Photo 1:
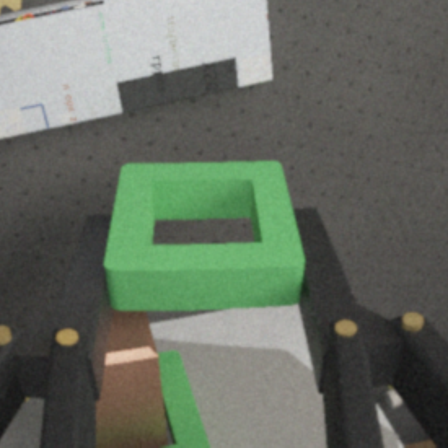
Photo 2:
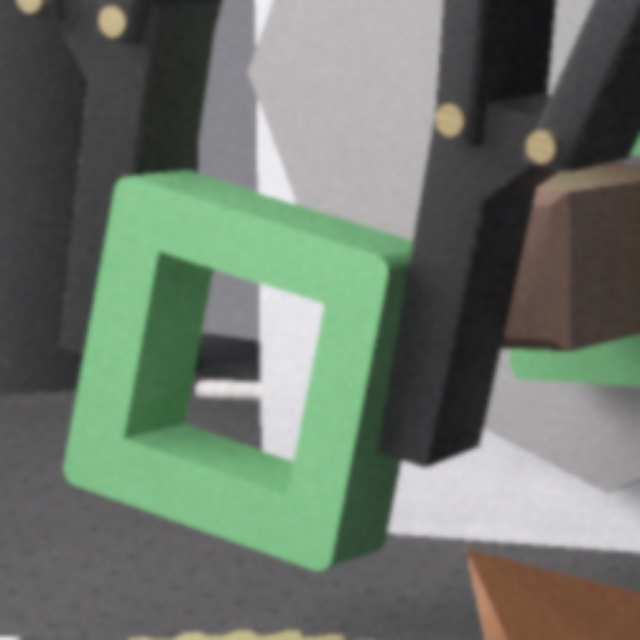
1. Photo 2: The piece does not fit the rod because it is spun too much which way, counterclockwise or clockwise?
clockwise
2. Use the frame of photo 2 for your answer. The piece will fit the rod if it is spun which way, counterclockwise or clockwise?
counterclockwise
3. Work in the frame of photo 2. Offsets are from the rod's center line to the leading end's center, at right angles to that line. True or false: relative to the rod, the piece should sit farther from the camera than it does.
False
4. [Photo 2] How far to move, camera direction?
33 mm toward the camera.
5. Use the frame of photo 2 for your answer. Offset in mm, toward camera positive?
-33 mm
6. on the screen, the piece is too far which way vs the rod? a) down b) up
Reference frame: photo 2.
a
